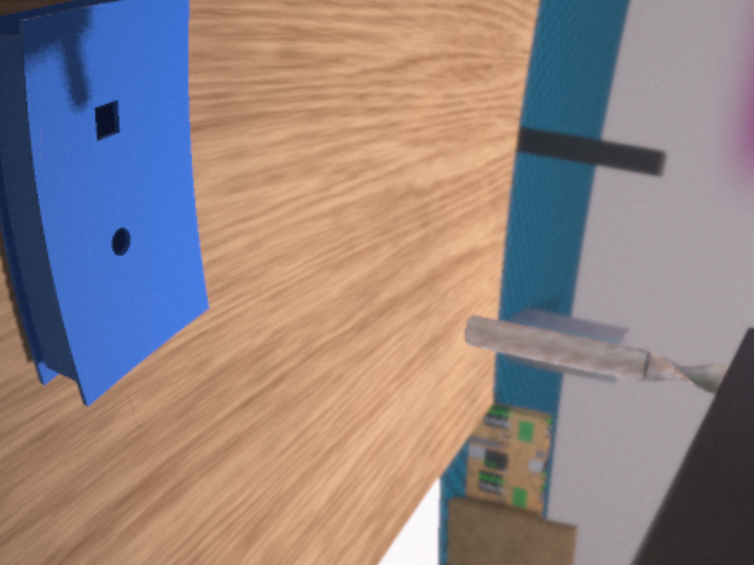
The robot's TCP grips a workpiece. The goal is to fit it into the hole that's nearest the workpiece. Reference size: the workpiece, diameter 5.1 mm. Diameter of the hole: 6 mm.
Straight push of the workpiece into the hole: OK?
Yes. It's lined up and straight, so guide it straight in.
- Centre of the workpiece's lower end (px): [468, 329]
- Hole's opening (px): [121, 241]
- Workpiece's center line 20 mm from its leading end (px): [583, 353]
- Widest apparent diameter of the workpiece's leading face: 25 px
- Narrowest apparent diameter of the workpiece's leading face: 8 px
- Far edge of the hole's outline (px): [130, 244]
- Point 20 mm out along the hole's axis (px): [182, 258]

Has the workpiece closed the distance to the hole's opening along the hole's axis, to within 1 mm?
No
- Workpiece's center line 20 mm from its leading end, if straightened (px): [583, 353]
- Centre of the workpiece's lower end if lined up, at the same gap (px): [468, 328]
